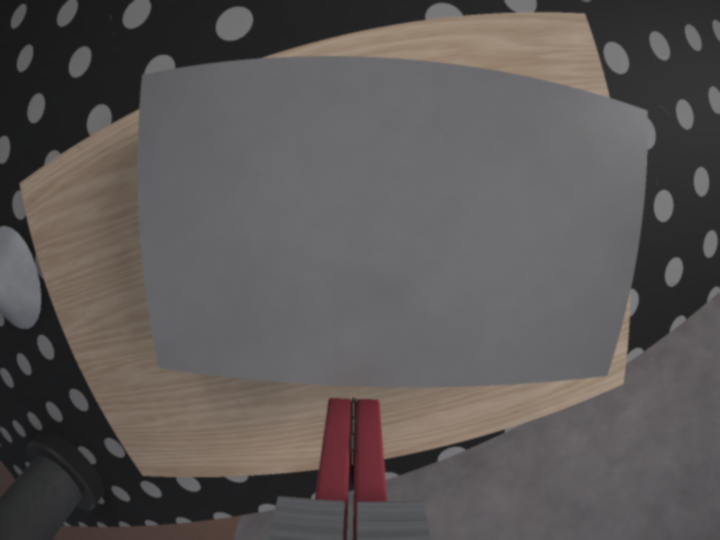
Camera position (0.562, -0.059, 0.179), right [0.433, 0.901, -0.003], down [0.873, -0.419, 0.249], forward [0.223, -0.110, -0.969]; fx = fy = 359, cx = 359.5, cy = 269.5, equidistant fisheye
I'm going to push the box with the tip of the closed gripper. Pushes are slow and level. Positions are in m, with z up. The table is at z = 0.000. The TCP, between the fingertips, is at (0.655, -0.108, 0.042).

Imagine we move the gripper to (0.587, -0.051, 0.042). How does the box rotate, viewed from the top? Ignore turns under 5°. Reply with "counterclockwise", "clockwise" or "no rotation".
no rotation

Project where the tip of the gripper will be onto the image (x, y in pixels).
(409, 228)

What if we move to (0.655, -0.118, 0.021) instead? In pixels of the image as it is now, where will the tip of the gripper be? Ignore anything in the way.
(337, 396)

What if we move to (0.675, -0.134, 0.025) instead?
(327, 436)

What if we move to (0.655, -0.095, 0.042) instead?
(378, 405)
